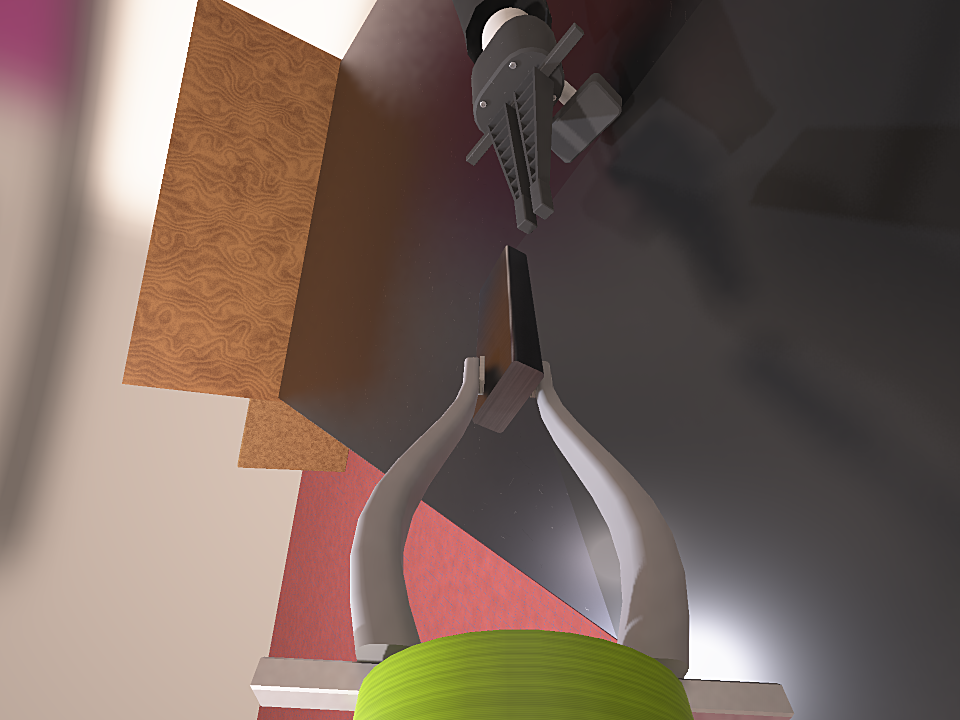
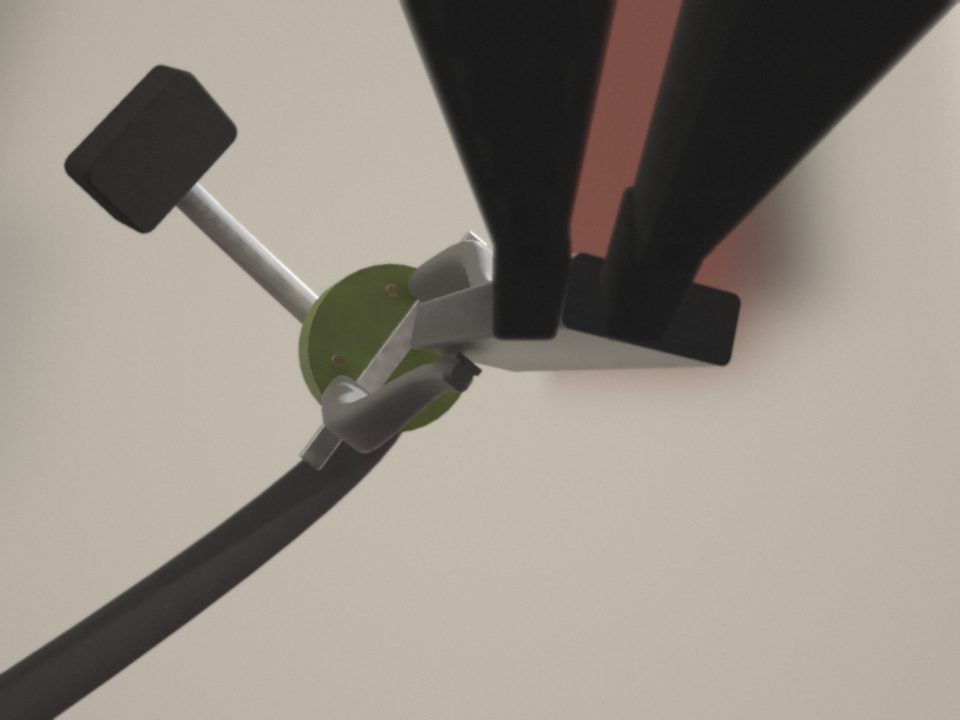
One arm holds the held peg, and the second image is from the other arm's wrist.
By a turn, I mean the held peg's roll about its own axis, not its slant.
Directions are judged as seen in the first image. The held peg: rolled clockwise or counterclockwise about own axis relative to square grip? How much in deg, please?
clockwise, 25 degrees
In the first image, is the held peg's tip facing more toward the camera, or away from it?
away
